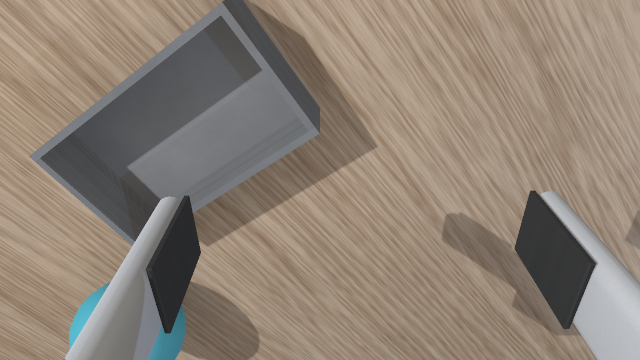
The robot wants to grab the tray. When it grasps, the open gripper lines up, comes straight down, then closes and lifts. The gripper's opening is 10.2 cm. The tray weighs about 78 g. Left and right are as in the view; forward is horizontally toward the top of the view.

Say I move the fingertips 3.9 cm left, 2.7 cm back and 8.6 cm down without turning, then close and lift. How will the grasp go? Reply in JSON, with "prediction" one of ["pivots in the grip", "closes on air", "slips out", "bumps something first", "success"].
{"prediction": "closes on air"}

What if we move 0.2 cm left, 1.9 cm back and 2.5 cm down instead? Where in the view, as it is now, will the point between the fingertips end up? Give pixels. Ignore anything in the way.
(345, 224)

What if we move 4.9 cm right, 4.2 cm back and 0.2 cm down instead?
(484, 310)

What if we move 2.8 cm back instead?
(354, 288)

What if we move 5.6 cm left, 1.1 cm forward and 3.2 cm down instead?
(198, 147)

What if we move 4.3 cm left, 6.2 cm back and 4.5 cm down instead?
(255, 272)

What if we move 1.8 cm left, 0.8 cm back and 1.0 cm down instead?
(301, 224)

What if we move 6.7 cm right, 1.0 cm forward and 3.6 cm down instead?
(530, 145)

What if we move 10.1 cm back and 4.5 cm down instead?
(342, 328)
